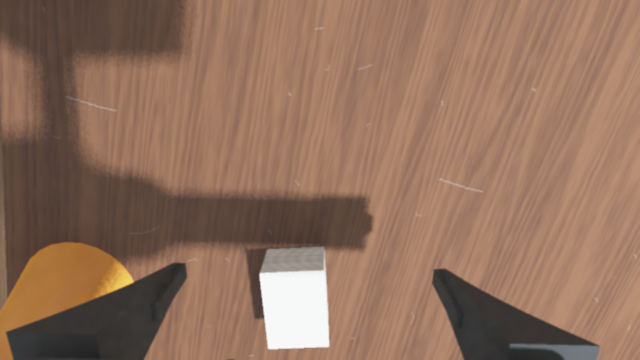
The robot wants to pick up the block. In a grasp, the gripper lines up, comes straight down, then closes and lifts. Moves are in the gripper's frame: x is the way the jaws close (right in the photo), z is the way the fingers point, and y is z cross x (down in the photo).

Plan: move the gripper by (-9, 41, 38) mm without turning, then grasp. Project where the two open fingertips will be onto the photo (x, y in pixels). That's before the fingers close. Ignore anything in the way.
(202, 298) and (387, 303)

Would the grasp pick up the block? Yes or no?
Yes

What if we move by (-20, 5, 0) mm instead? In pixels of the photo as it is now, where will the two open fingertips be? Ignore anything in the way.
(138, 279) and (381, 285)

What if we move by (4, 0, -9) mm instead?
(189, 282) and (450, 289)

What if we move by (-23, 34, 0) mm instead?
(141, 338) and (371, 343)

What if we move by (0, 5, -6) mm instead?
(183, 290) and (435, 295)

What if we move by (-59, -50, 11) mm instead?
(38, 139) and (290, 145)

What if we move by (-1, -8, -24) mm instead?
(157, 287) and (452, 294)
